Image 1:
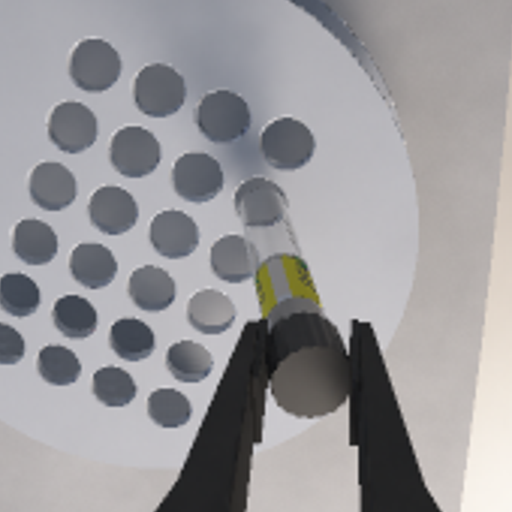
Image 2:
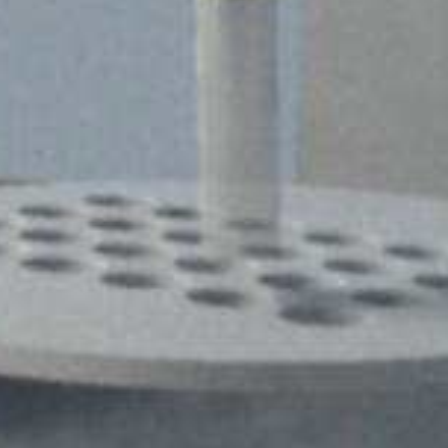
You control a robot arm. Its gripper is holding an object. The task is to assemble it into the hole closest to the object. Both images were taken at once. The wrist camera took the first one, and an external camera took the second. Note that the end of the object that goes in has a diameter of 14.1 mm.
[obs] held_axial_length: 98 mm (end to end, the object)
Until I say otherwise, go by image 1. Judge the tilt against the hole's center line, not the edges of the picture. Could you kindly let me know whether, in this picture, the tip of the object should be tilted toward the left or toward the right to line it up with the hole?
The tip should be tilted toward the right.
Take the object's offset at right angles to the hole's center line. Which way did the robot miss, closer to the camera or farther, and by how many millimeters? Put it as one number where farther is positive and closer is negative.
-1.8 mm
